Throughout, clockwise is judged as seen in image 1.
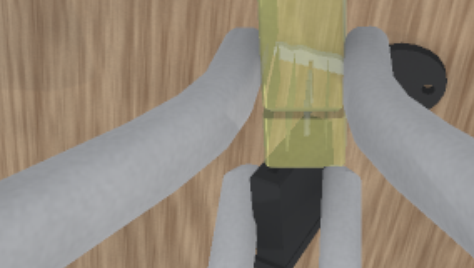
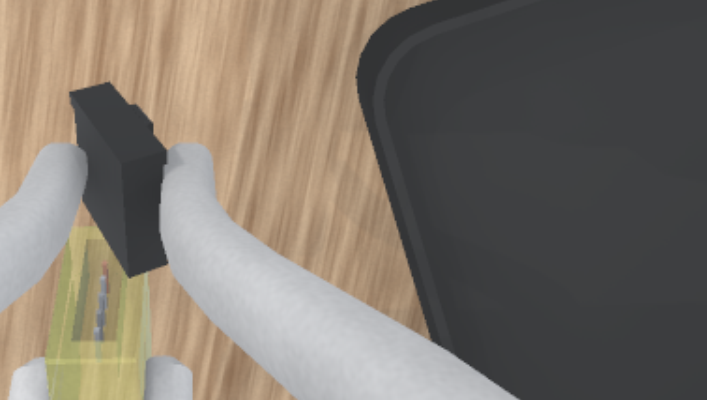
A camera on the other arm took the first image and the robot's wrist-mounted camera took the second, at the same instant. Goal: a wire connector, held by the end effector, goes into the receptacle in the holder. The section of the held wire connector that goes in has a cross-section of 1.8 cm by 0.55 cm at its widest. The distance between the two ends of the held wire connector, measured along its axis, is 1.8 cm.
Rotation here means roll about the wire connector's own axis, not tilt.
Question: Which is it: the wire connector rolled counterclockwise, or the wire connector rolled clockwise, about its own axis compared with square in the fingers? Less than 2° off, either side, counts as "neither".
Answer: clockwise
